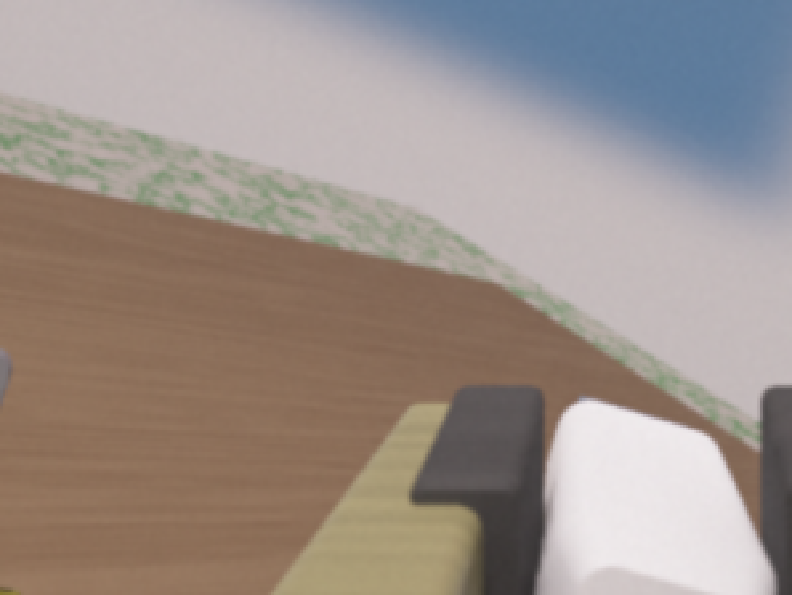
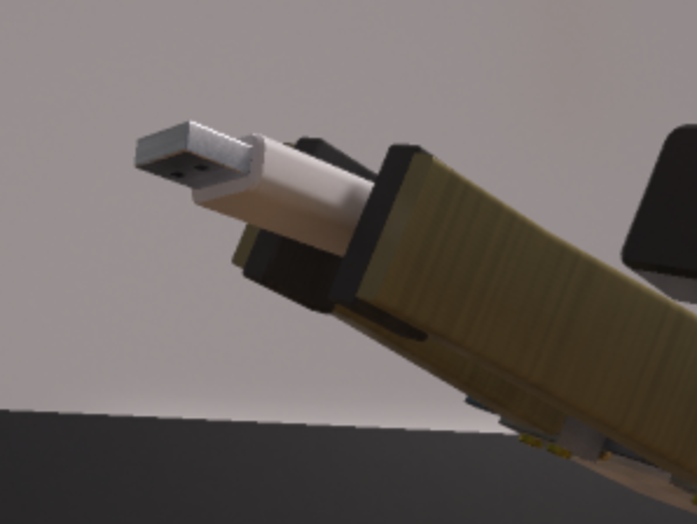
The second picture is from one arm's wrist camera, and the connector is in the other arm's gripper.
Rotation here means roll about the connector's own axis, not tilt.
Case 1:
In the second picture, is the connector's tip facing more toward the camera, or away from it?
toward

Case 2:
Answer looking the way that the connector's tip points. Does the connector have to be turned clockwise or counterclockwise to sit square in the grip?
counterclockwise

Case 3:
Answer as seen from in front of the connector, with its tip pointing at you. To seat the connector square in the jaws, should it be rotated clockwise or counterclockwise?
clockwise
